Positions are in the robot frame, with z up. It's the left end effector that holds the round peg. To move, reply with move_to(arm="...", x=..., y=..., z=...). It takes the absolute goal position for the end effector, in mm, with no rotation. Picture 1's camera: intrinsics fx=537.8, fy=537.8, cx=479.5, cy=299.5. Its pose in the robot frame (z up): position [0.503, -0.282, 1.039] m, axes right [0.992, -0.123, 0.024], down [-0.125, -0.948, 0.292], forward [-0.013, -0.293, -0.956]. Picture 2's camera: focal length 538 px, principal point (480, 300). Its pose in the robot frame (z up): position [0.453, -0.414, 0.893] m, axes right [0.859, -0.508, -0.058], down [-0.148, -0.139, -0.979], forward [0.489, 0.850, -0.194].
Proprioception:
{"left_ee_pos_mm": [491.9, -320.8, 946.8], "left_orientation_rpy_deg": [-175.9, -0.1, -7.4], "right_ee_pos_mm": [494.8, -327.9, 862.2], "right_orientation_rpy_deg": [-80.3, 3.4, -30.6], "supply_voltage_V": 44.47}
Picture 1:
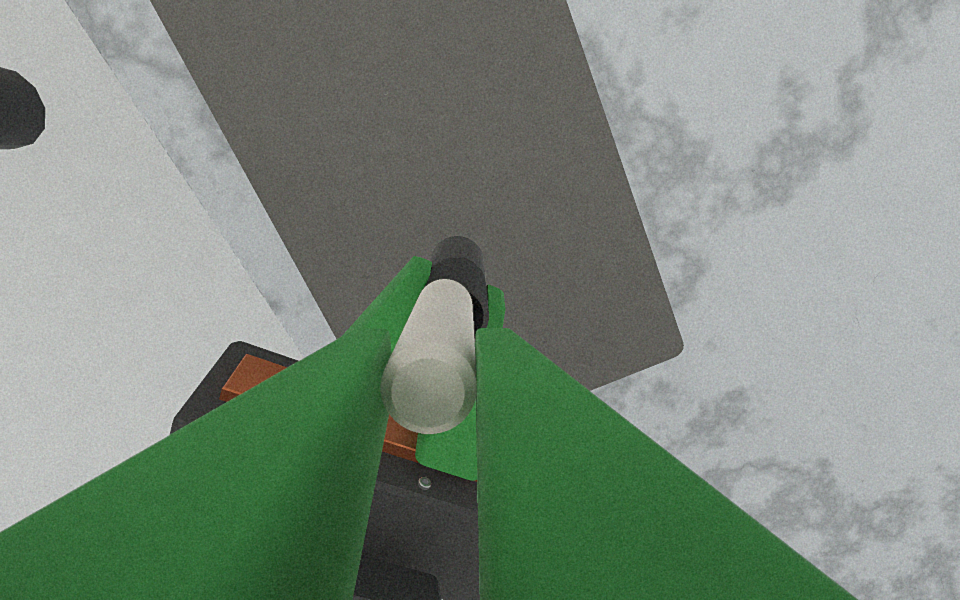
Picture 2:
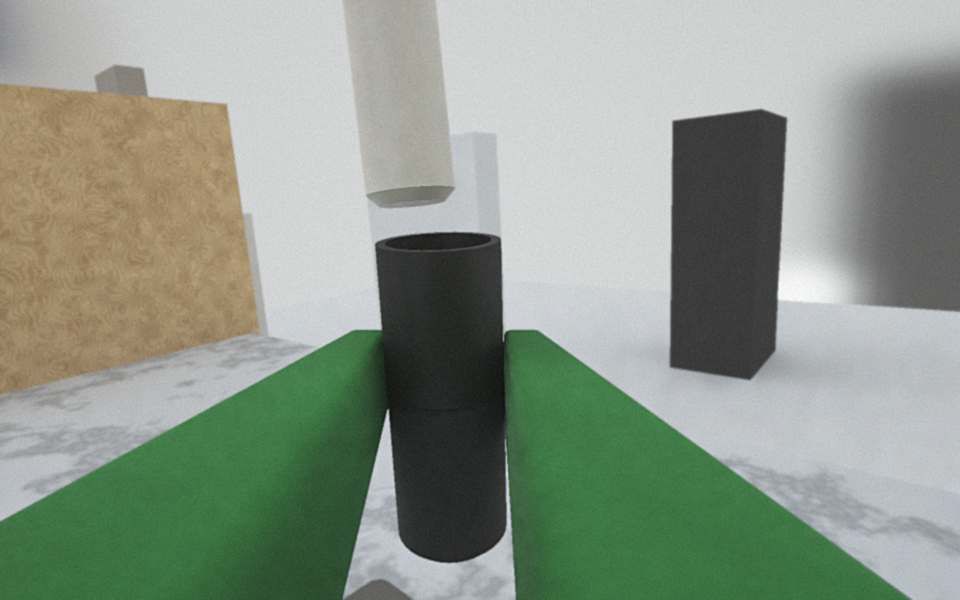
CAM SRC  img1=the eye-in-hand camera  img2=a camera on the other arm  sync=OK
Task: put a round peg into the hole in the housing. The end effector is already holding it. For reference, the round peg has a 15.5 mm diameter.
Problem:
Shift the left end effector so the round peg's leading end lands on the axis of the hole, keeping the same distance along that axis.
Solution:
move_to(arm="left", x=493.5, y=-327.1, z=946.3)
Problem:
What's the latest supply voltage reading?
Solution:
44.47 V
